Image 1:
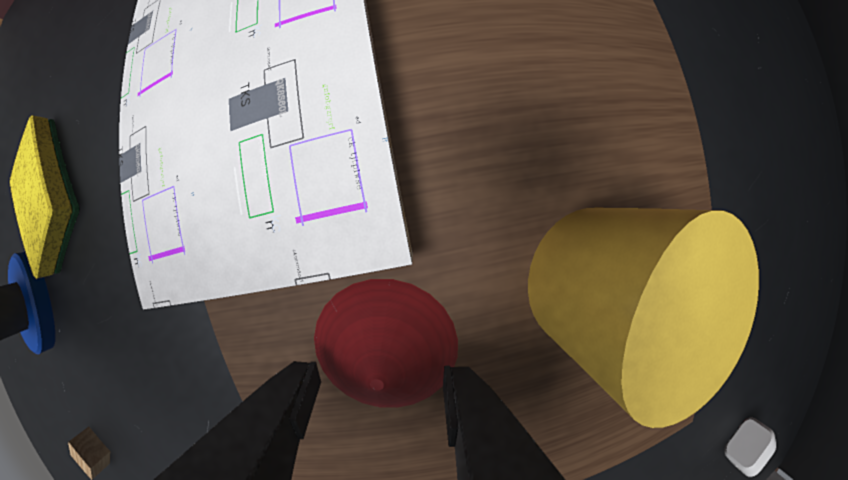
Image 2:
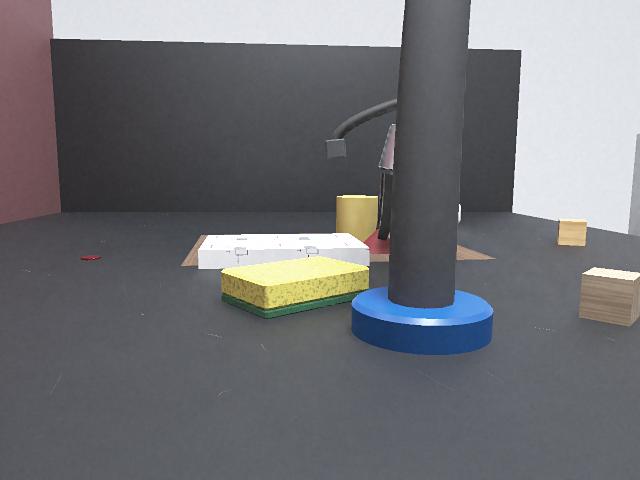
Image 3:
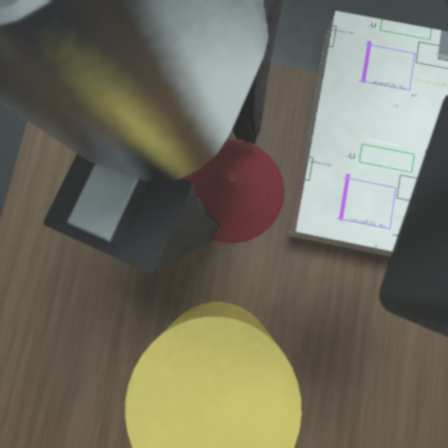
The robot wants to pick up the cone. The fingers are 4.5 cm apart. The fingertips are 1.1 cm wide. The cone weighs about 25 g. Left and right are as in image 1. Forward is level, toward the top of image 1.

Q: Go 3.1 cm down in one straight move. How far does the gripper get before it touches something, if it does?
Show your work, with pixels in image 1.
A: Path of the gripper's tip: (379, 375) to (387, 341)
Height above the table: 1.8 cm to -1.3 cm
After 1.2 cm, a finger hits the cone at (442, 370).
Answer: About 1.2 cm
